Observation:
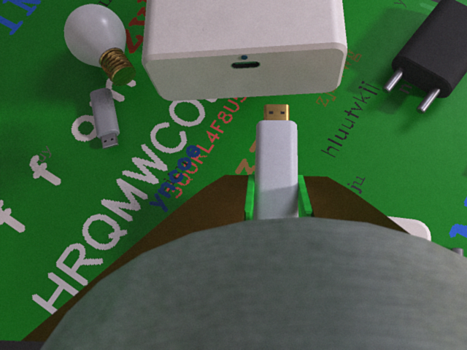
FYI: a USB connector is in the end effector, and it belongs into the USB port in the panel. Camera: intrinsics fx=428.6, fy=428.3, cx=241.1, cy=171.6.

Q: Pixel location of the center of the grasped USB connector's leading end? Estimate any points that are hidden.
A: (276,106)

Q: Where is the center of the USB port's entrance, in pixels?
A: (245,64)

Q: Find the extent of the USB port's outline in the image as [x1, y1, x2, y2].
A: [231, 61, 259, 68]

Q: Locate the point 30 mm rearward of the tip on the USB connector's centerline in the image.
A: (276,192)

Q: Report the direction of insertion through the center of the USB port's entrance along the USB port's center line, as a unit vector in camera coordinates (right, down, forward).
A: [-0.01, -0.94, 0.34]

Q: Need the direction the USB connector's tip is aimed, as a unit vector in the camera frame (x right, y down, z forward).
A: [0.04, -0.91, 0.41]

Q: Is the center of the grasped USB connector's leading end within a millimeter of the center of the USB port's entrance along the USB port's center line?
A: No

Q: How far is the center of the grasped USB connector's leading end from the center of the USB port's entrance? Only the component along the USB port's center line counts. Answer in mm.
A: 11.9 mm

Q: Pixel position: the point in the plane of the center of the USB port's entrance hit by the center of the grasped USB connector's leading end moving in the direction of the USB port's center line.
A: (275,74)

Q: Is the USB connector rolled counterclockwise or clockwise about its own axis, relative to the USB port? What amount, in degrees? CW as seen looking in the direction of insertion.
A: Clockwise, 3°

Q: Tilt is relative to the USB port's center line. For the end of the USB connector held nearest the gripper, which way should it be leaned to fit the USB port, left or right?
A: right

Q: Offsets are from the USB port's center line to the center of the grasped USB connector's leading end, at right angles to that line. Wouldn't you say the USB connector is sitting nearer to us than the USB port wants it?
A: No

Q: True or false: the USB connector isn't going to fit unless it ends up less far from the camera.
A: True

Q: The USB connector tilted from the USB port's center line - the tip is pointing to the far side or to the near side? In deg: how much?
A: Far side, 4°

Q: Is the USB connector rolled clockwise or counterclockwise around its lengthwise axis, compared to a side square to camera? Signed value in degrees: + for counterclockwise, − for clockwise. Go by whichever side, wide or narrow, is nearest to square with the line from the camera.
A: -2

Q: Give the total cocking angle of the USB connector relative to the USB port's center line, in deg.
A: 5°
